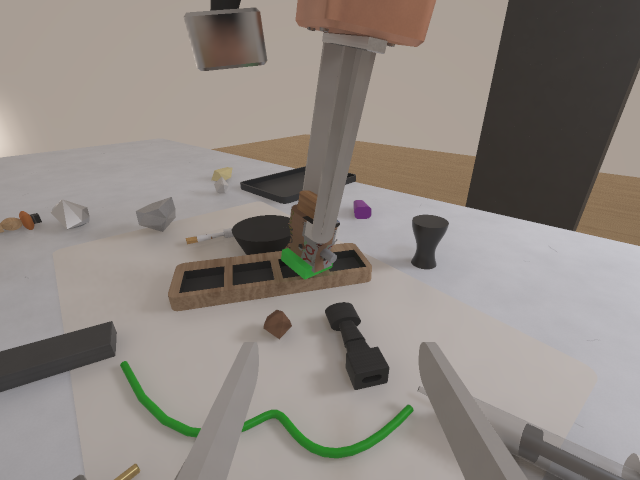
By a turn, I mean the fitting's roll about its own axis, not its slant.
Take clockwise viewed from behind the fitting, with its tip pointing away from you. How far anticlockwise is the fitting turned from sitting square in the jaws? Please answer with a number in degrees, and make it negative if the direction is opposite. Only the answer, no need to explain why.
+30
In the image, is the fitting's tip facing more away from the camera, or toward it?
away
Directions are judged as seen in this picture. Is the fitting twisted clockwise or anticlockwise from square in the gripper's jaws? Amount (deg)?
anticlockwise, 30°
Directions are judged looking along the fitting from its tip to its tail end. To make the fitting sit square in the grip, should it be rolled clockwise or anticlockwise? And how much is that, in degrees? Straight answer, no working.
anticlockwise, 30°
